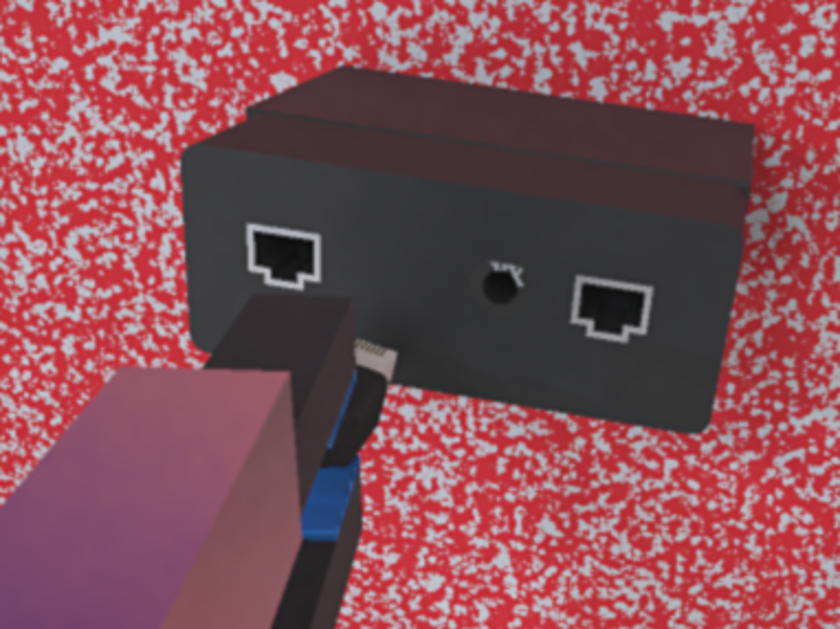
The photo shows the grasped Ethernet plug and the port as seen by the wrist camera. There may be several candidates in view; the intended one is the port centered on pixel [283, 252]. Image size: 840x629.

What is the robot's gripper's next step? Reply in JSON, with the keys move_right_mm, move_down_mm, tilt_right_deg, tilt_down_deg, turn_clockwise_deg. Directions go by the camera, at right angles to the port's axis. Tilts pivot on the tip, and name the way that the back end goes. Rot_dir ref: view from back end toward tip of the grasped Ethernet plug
{"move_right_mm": -17.2, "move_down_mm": -18.6, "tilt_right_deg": 0, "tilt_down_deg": 0, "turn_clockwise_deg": -11}
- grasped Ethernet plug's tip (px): (366, 357)
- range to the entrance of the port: 22.7 cm
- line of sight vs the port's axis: 29 deg
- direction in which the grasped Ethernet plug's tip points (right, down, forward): [0.16, -0.44, 0.88]
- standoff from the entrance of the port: 5.9 mm
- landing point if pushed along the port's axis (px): (375, 345)
